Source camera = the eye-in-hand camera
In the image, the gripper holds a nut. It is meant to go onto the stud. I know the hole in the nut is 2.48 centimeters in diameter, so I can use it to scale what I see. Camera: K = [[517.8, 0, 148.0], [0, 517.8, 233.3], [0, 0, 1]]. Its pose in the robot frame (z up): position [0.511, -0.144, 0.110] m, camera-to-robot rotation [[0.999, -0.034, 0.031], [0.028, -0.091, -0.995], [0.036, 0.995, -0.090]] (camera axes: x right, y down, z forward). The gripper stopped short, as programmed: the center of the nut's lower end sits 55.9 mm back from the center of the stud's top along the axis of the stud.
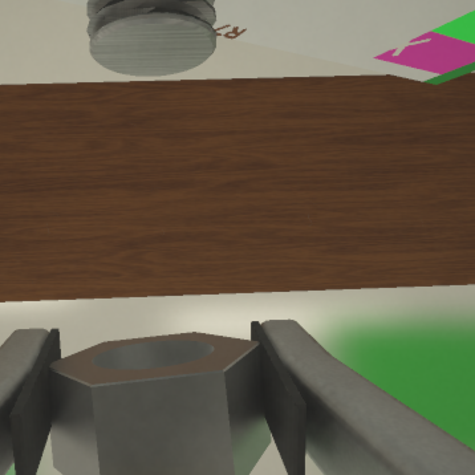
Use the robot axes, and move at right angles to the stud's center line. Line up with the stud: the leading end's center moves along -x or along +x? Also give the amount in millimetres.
+x, 2 mm
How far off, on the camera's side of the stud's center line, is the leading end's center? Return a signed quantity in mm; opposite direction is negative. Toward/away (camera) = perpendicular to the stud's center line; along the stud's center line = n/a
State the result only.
-16
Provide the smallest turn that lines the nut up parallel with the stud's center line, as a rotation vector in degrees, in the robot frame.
[-4, -4, 0]
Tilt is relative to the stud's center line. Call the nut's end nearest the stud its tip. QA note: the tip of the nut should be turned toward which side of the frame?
Right
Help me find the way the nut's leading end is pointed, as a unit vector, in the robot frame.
[-0.07, 0.07, -1.00]
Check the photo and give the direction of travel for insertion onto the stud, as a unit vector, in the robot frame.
[0.00, 0.00, -1.00]
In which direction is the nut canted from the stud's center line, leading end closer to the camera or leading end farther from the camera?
closer
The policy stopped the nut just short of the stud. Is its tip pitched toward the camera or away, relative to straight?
Its tip is pitched toward the camera.
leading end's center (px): (152, 353)
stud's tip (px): (153, 53)
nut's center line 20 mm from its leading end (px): (163, 452)
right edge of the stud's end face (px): (212, 50)
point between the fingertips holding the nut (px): (155, 355)
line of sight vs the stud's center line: 66°
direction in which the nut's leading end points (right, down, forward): [-0.10, -0.99, 0.02]
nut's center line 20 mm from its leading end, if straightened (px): (156, 455)
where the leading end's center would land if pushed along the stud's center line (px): (143, 86)
